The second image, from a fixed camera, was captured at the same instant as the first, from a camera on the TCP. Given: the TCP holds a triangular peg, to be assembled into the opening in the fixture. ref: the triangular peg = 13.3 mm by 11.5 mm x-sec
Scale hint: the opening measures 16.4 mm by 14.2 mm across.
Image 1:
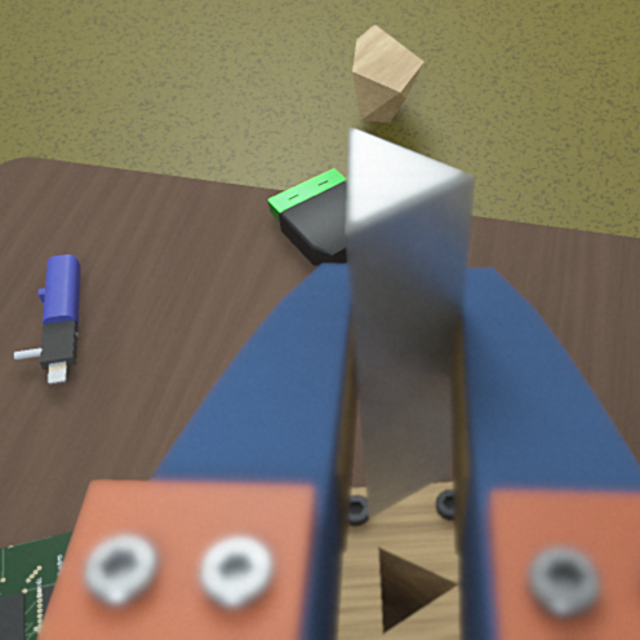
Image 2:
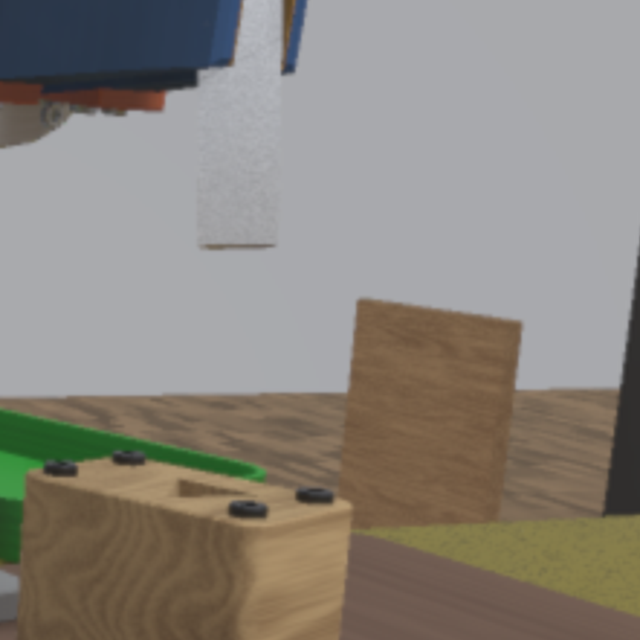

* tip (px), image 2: (228, 248)
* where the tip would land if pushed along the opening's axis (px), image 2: (209, 489)
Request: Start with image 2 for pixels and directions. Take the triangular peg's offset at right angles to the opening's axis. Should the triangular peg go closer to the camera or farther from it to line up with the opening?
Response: Closer
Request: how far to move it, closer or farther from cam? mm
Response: closer, 1 mm
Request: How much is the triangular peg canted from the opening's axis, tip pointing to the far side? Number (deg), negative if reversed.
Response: -3
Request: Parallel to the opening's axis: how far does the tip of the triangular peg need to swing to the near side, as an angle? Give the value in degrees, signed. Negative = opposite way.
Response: -3
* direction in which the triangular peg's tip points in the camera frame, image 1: [0.00, 0.58, 0.81]
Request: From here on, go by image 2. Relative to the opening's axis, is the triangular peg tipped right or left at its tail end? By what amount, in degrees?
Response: left, 4°
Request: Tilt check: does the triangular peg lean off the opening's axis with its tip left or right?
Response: right
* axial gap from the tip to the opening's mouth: 39 mm
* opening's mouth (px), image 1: (406, 587)
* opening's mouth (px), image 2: (201, 490)
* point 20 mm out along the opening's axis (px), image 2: (211, 367)
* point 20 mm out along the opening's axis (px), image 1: (407, 535)
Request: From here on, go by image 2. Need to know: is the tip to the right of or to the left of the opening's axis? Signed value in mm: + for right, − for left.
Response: 1
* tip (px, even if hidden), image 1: (395, 476)
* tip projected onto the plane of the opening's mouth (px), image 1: (396, 587)
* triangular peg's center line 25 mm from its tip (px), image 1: (393, 388)
